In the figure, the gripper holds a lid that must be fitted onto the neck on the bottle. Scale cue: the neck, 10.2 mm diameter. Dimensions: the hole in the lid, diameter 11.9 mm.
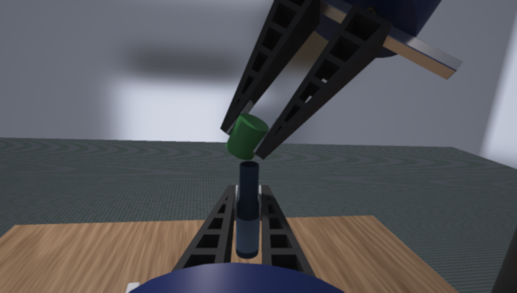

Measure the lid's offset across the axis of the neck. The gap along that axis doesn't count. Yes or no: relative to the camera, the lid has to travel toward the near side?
Yes
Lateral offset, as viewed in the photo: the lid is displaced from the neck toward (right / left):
Left
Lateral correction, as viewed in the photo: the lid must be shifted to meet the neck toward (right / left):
Right
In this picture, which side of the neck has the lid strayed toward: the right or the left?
It has strayed toward the left.
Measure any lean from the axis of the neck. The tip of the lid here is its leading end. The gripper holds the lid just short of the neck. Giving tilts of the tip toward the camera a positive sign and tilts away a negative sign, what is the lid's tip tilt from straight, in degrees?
-9°
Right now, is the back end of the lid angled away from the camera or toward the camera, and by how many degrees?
Toward the camera, 9 degrees
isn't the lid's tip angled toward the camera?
no
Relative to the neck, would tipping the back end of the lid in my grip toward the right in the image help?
No
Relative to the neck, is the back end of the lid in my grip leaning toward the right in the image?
Yes
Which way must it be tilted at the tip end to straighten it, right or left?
right
